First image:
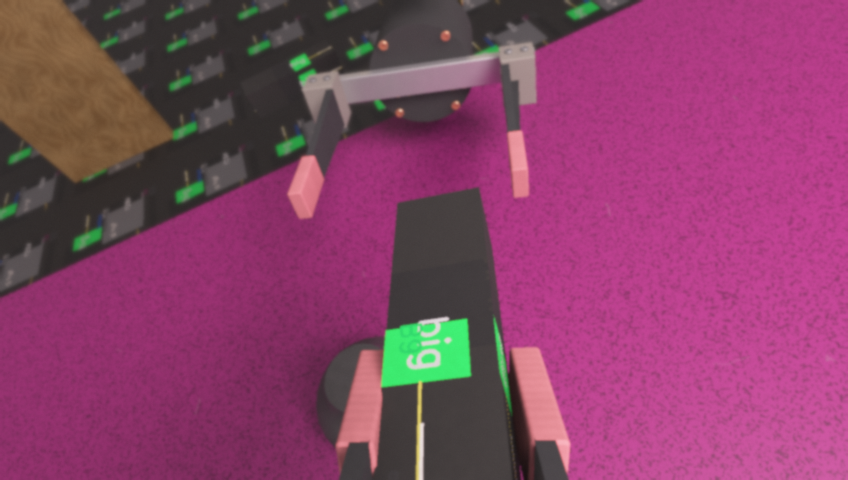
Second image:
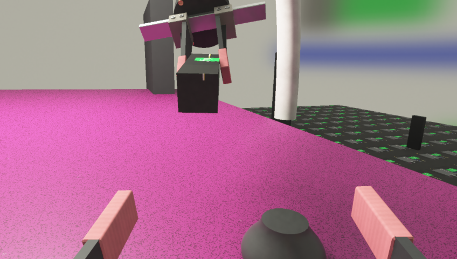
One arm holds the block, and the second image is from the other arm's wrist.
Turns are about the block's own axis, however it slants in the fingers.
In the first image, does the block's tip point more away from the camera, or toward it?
Away
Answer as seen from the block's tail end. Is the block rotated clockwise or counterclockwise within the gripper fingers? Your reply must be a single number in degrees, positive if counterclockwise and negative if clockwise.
11
